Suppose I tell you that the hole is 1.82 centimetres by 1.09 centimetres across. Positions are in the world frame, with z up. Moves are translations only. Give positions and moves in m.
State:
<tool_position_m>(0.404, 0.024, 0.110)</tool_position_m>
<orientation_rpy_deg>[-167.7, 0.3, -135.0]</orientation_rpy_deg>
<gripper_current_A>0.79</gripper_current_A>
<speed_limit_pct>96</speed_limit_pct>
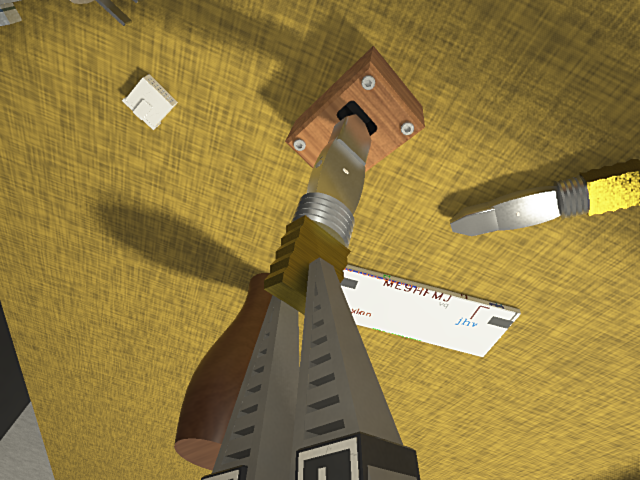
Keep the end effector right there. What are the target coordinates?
(0.404, 0.024, 0.110)
